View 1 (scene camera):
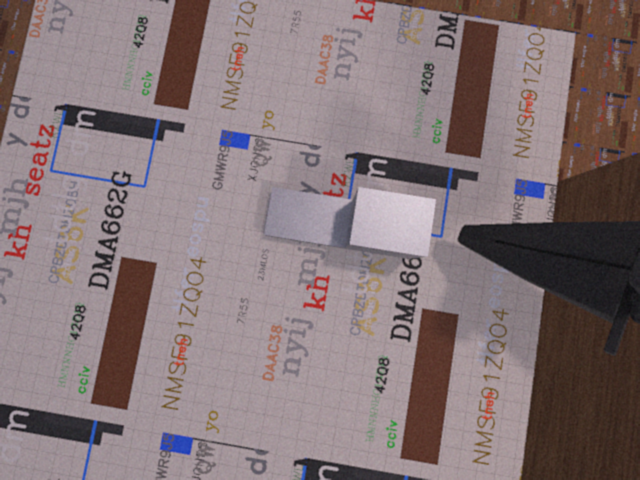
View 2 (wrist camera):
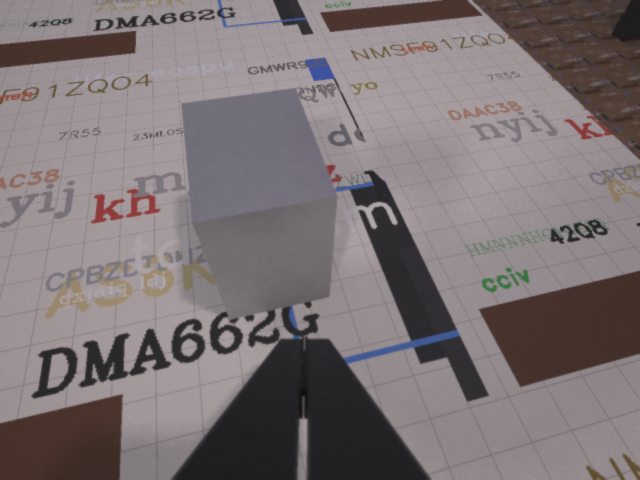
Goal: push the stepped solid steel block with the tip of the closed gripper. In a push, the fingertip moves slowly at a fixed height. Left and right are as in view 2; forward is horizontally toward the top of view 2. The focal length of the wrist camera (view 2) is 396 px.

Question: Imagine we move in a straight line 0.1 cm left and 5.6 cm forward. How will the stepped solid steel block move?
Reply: It slides, and turns counterclockwise by about 5° (seen from above).
